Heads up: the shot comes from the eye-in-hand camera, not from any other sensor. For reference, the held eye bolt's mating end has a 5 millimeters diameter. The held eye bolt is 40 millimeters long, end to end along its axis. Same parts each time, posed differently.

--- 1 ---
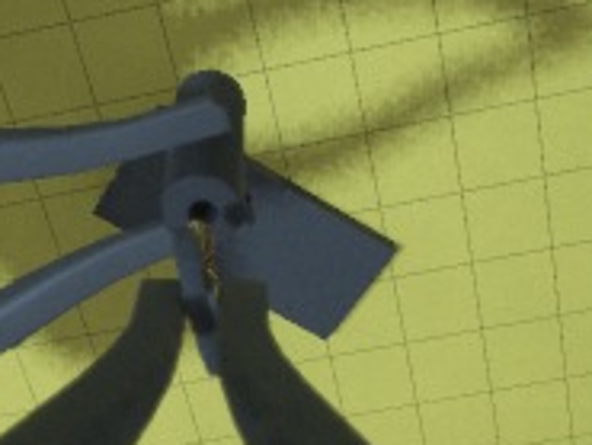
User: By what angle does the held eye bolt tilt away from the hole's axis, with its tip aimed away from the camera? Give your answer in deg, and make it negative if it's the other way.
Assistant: 13
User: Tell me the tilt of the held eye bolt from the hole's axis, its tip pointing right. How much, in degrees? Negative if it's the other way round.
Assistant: -2
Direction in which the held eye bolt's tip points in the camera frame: [-0.08, -0.38, 0.92]

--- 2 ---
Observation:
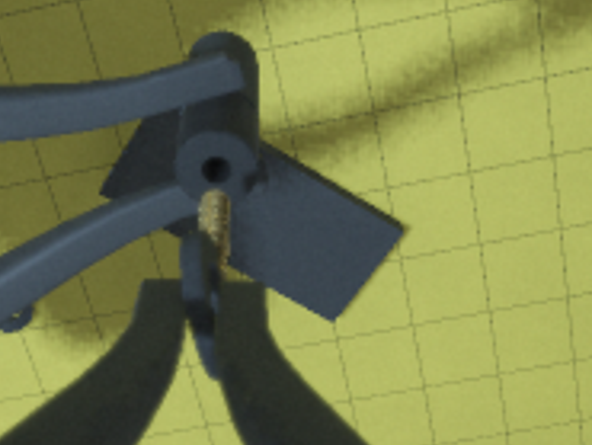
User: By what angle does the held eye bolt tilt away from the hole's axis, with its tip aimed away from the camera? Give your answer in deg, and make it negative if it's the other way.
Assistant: 0
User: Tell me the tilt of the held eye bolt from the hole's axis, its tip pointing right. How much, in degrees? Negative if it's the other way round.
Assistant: 0
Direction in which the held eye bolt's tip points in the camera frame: [-0.02, -0.57, 0.82]

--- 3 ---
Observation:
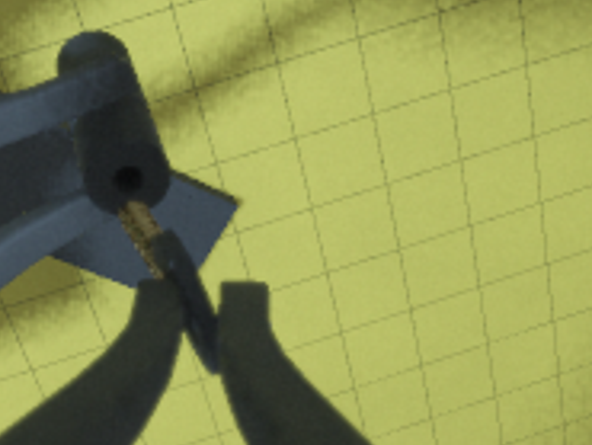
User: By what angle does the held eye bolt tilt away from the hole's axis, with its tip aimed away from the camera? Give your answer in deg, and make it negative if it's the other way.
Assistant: 3
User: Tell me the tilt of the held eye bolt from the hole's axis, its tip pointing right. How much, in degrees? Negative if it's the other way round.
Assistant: -8
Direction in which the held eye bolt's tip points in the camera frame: [-0.38, -0.49, 0.79]
